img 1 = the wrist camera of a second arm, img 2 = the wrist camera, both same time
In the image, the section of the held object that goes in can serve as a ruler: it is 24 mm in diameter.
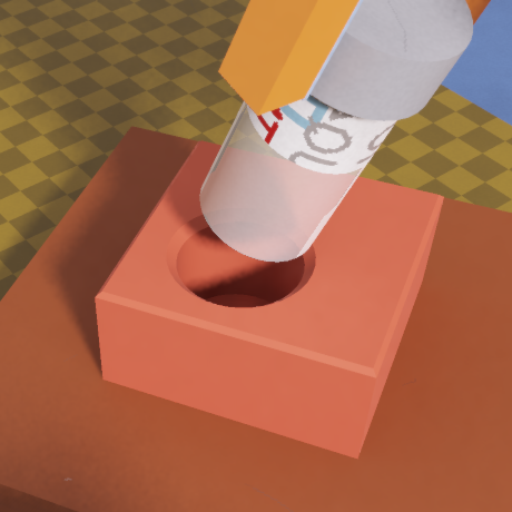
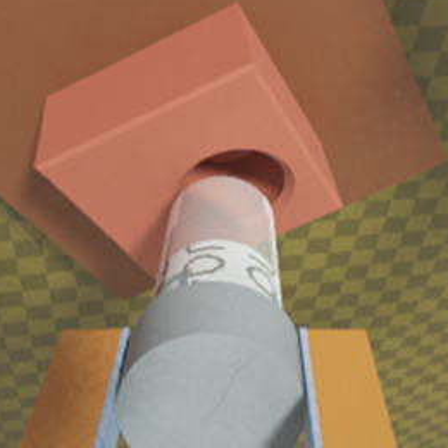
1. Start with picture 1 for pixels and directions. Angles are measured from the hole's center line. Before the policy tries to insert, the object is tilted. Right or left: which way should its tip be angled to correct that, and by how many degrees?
Right, 19 degrees
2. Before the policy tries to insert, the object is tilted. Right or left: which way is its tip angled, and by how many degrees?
Left, 19 degrees
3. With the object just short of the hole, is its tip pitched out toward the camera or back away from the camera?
Back away from the camera
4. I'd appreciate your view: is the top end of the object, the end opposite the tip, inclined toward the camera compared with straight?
Yes
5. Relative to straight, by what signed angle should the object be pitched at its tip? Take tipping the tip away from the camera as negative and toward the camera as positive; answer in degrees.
+7°
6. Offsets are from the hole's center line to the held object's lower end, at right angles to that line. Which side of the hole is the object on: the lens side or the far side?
the far side
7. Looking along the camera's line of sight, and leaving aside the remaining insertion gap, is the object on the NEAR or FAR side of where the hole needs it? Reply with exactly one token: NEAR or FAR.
FAR
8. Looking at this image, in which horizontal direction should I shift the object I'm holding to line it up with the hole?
To the left.
